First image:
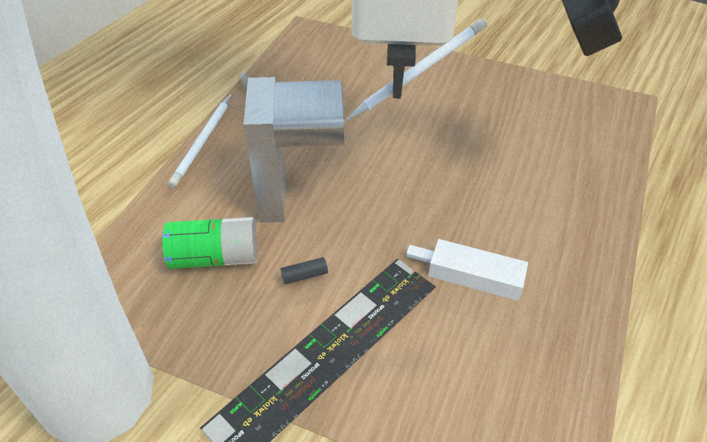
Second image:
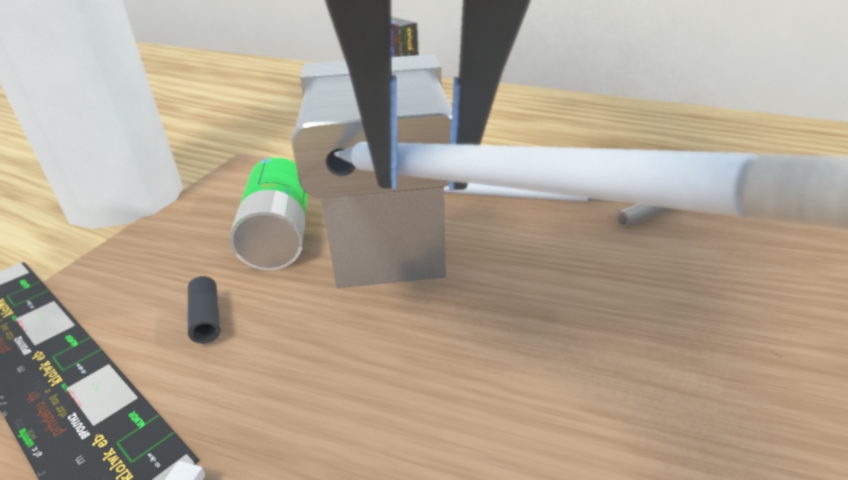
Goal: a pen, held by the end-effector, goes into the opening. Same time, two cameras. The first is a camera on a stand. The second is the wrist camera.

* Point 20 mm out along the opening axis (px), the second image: (339, 194)
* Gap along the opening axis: 1.2 mm
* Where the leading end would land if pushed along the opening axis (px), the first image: (343, 120)
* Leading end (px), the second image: (335, 153)

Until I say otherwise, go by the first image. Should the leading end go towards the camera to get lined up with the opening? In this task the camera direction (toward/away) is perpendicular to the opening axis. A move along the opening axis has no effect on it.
No

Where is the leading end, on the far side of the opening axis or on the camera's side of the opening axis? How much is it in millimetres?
3.1 mm to the camera's side
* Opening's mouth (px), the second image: (341, 162)

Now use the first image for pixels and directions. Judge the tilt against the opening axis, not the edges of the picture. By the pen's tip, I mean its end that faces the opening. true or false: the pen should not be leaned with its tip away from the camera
false

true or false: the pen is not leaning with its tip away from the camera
true
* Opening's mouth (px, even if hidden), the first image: (343, 123)
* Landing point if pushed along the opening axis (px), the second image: (335, 152)
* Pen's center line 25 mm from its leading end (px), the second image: (378, 157)
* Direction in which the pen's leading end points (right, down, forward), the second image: [-0.57, -0.17, 0.80]
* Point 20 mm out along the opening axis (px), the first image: (373, 122)
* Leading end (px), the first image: (345, 120)
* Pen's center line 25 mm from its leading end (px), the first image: (374, 99)
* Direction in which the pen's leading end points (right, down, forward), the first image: [-0.80, 0.59, -0.15]

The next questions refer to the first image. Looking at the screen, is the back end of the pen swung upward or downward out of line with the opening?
upward

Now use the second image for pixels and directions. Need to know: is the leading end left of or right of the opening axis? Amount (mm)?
1.8 mm left

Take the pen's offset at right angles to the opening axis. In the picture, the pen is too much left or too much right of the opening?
Too much left
